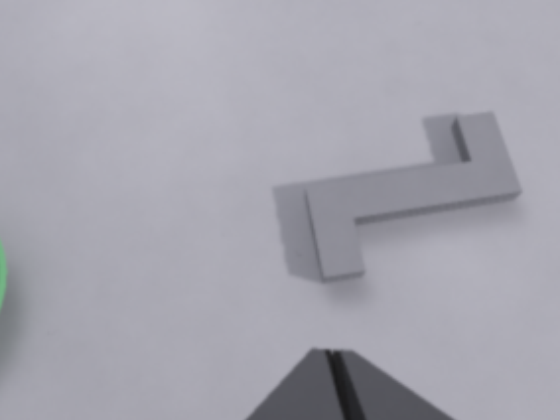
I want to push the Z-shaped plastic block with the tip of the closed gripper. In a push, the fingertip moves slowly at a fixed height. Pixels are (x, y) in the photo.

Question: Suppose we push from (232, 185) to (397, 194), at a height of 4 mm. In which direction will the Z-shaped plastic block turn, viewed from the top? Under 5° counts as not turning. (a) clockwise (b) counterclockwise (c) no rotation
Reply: c
